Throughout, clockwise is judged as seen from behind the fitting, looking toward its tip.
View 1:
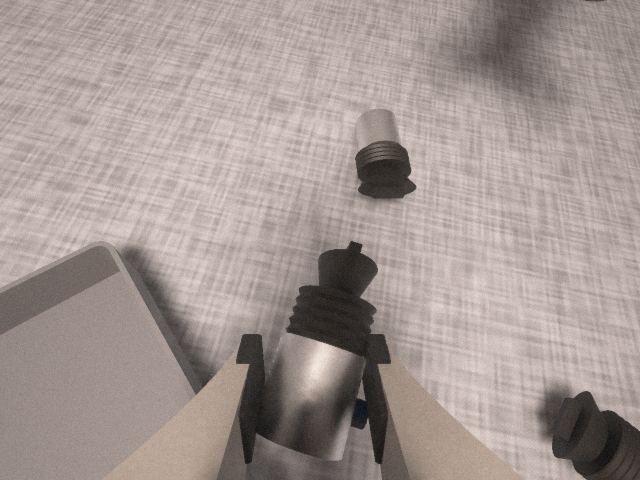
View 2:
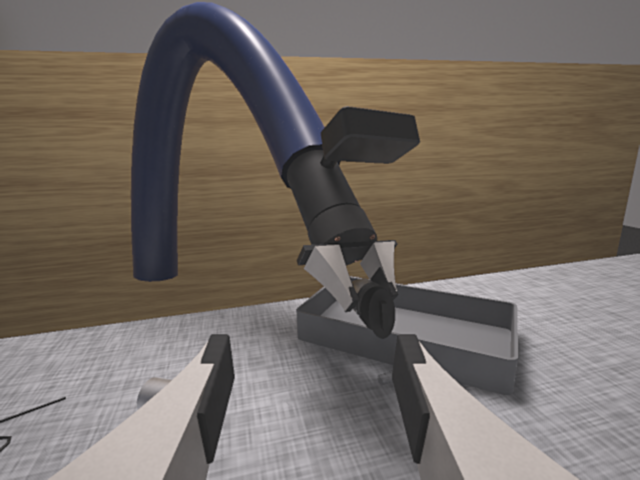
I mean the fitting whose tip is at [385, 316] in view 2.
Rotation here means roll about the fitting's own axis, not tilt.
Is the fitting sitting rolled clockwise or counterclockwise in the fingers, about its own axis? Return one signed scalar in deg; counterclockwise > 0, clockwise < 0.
-5.1
